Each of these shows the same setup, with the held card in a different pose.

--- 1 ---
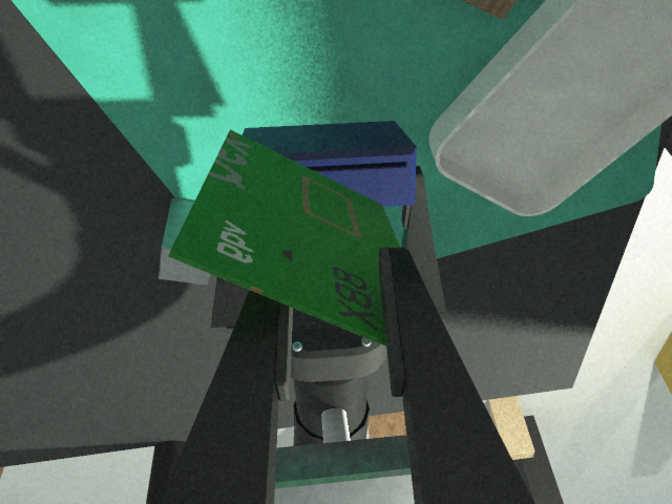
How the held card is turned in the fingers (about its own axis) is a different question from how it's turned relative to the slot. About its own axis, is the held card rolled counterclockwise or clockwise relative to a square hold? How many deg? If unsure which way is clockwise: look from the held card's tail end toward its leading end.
Clockwise, 30 deg
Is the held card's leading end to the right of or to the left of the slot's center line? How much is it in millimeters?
Left, 7 mm
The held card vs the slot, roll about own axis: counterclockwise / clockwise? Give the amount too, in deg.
Clockwise, 30 deg

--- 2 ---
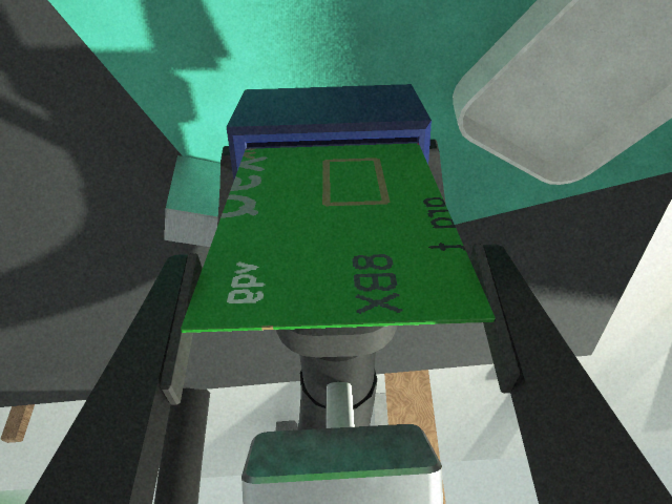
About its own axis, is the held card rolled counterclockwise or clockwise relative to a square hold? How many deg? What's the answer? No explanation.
0 deg
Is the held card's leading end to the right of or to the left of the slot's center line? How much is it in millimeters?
0 mm
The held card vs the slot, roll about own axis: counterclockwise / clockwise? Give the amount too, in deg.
0 deg

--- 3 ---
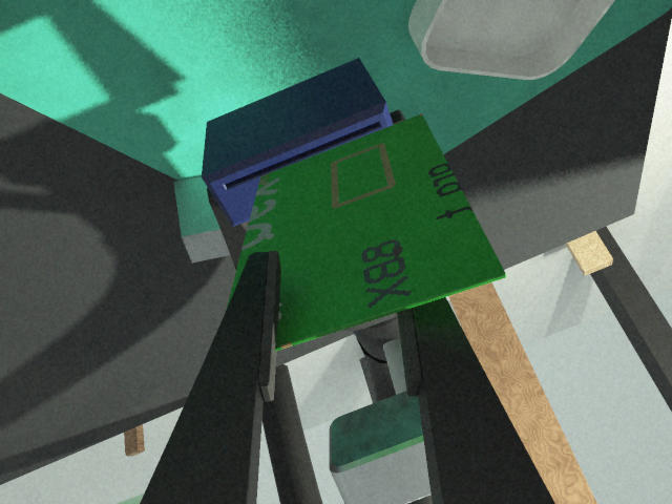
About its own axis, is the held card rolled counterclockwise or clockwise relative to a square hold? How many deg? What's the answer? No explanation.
Counterclockwise, 20 deg
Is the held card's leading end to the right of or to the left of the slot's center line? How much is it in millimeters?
Right, 12 mm
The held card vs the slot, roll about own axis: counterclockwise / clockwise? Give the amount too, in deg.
Counterclockwise, 1 deg

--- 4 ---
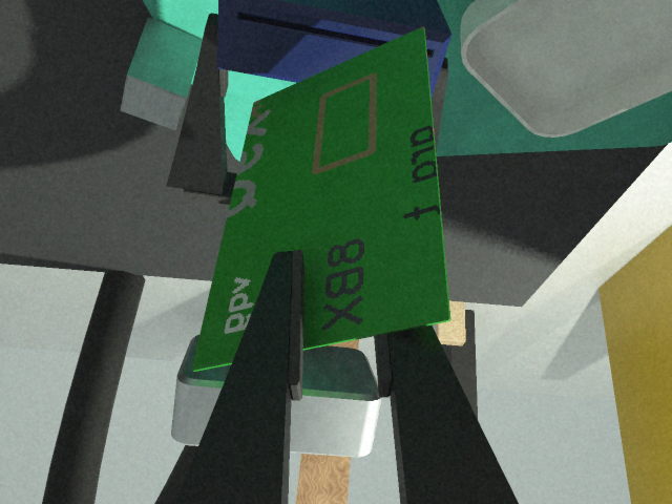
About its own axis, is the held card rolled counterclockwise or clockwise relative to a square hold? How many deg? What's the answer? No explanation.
Counterclockwise, 27 deg
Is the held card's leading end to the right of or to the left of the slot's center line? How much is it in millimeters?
Left, 1 mm
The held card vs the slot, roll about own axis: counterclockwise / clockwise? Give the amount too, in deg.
Counterclockwise, 38 deg

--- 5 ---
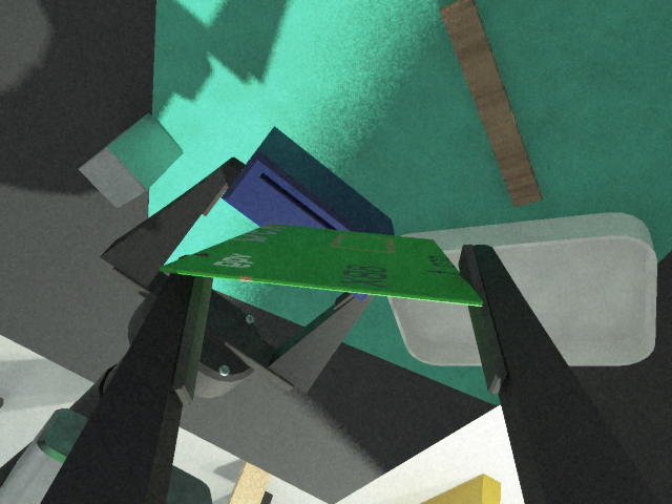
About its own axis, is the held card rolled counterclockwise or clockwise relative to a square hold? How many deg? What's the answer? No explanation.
Clockwise, 7 deg
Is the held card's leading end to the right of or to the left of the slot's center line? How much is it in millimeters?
Right, 9 mm
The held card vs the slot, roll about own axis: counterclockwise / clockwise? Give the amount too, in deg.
Counterclockwise, 35 deg

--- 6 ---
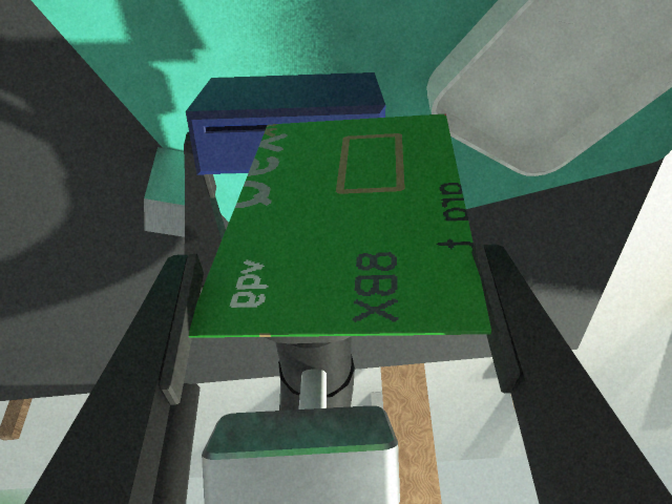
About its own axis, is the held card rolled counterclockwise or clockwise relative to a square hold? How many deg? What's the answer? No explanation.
Counterclockwise, 4 deg
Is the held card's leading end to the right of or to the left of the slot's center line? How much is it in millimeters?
Right, 21 mm
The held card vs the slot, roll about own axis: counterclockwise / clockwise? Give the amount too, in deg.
Counterclockwise, 4 deg

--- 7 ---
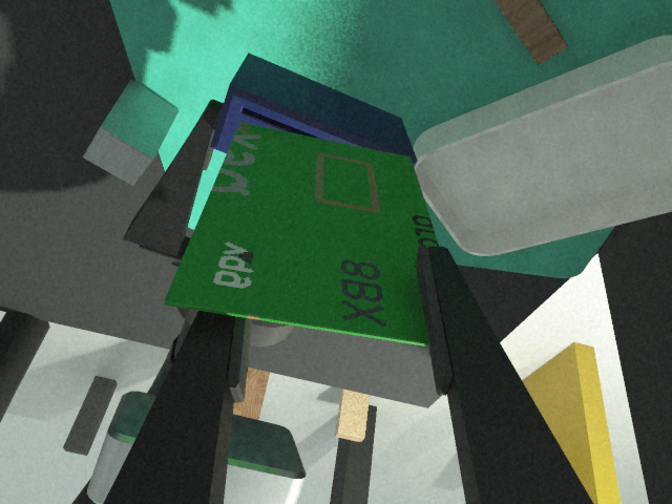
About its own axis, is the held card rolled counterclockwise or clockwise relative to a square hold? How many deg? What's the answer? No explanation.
Clockwise, 14 deg
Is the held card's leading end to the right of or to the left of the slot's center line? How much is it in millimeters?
Right, 1 mm
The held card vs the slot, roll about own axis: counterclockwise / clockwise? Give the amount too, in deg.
Counterclockwise, 11 deg

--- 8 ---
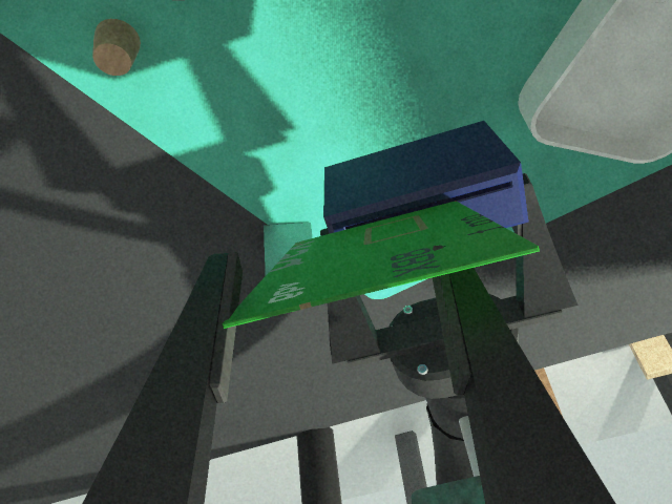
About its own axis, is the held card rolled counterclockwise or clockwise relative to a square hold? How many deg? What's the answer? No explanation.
Counterclockwise, 13 deg
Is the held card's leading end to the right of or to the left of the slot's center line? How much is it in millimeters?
Left, 17 mm
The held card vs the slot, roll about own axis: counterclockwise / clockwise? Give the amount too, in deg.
Clockwise, 1 deg
